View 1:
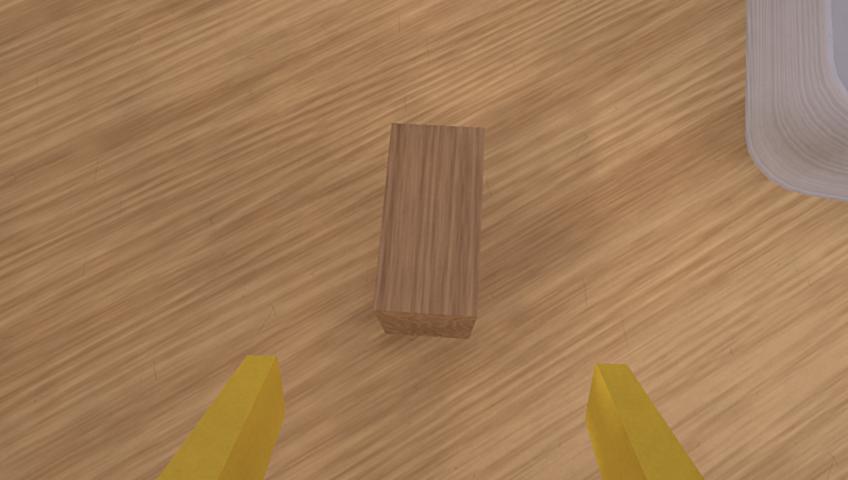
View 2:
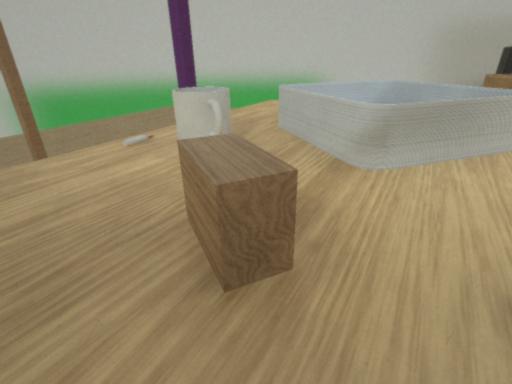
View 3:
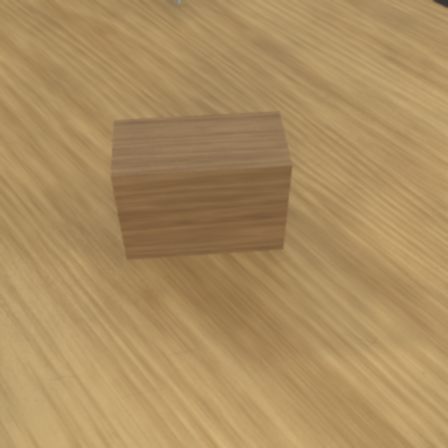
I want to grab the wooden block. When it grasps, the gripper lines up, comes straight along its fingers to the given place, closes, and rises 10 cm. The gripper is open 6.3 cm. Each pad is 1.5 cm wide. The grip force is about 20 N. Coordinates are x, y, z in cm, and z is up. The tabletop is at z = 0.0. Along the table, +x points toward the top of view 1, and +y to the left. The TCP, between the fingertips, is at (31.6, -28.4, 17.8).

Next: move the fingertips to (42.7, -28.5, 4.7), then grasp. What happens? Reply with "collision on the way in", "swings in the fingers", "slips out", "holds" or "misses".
holds
